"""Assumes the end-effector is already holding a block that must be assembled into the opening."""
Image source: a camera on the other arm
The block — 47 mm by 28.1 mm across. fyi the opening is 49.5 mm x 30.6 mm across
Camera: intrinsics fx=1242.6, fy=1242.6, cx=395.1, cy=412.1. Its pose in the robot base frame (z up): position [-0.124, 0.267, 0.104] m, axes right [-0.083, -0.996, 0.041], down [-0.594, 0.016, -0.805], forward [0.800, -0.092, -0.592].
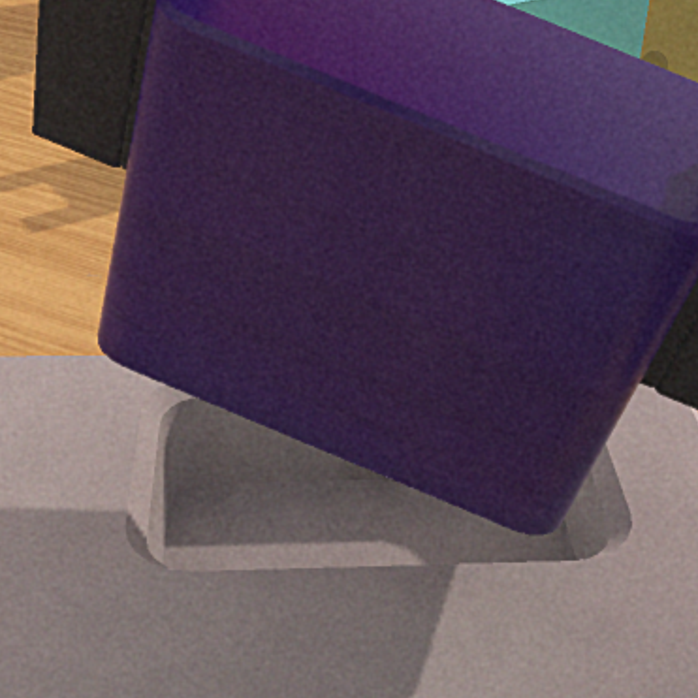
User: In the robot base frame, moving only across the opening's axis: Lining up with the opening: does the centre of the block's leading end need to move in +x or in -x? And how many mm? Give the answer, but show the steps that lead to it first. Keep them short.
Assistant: Move right ≈ 2.1 mm, along [-0.09, -1.00, 0.00]
Move away from the camera ≈ 6.3 mm, along [1.00, -0.09, 0.00]
x: 2.1 × -0.09 + 6.3 × 1.0 = 6.1 mm
Final answer: +x, 6.1 mm

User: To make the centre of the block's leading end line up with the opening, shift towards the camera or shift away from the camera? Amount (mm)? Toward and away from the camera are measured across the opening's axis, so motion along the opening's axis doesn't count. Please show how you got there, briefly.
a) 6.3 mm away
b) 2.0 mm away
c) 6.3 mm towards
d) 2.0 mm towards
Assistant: Bottom at (359, 369), opening at (375, 458)
Gap along the axis ≈ 16.4 mm
Pushed straight in, it lands at (355, 494)
Its miss has a component of 36.1 px towards the camera
Scale that way ≈ 5.77 px/mm
Offset = 36.1 / 5.77 = 6.3 mm
Final answer: a

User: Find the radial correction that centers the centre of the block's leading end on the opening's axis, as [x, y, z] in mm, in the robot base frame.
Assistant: [6.1, -2.6, 0.0]

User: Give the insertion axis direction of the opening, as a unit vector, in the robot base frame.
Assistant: [0.00, 0.00, -1.00]

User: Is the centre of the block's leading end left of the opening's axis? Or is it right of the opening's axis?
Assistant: left

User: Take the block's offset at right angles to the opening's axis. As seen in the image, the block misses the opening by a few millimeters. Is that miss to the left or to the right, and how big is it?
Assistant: To the left, 2.1 mm

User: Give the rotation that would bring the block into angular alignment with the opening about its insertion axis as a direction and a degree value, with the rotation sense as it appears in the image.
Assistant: anticlockwise 20 deg

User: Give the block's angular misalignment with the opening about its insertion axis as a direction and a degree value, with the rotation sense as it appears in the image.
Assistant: clockwise 20 deg

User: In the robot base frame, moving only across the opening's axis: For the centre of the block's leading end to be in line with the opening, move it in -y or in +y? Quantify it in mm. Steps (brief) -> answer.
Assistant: Move right ≈ 2.1 mm, along [-0.09, -1.00, 0.00]
Move away from the camera ≈ 6.3 mm, along [1.00, -0.09, 0.00]
y: 2.1 × -1.0 + 6.3 × -0.09 = -2.7 mm
Final answer: -y, 2.7 mm

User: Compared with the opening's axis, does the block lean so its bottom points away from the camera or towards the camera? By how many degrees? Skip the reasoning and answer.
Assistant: away, 5°

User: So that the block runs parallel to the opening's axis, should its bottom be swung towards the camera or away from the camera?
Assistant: towards

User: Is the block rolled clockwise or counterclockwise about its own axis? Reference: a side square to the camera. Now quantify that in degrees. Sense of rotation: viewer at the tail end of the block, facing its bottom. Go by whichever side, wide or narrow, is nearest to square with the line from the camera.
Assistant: clockwise, 5°
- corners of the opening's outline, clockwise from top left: (161, 383), (566, 377), (623, 546), (141, 558)
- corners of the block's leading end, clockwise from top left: (200, 221), (589, 382), (548, 545), (90, 353)
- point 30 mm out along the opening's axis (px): (385, 218)
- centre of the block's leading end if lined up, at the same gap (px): (380, 335)
